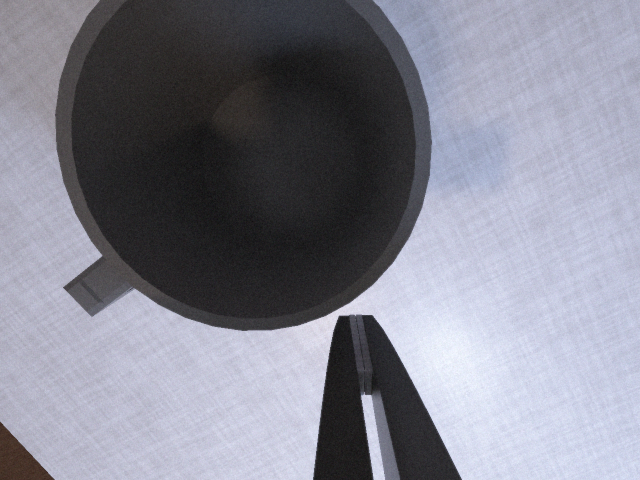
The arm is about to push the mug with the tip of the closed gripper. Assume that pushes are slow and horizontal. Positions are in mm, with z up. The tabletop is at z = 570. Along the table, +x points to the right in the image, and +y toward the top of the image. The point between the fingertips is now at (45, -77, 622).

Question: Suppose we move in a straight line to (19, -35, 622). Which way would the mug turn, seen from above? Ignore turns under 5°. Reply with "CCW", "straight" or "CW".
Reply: straight

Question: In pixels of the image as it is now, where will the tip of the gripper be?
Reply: (279, 207)

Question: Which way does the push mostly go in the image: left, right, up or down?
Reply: up

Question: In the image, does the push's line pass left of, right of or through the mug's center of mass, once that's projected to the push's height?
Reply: Through it

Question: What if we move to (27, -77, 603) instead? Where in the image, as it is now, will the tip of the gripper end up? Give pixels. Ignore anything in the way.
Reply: (308, 302)

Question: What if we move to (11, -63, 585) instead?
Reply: (275, 257)

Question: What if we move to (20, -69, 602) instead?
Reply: (292, 284)
